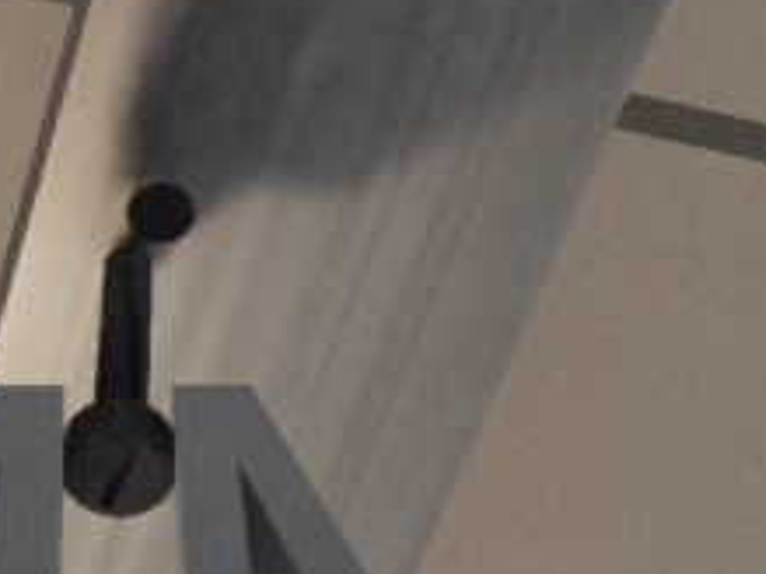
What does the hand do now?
Swing the gripped screw's rear end 5° closer to the camera, pivoting on its tip. Shift the gripped screw 2.0 mm right and 3.3 mm closer to the camera. Then guide it straight in.
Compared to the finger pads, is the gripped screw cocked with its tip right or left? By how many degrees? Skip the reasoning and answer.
2° right
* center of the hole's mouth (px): (160, 213)
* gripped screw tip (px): (128, 264)
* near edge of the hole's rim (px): (160, 182)
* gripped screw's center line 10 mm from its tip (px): (122, 372)
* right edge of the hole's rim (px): (195, 212)
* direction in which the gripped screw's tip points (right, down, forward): [0.03, -0.49, 0.87]
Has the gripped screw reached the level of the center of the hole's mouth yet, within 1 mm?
yes
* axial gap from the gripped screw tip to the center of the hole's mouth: 0.3 mm
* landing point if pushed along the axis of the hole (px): (128, 262)
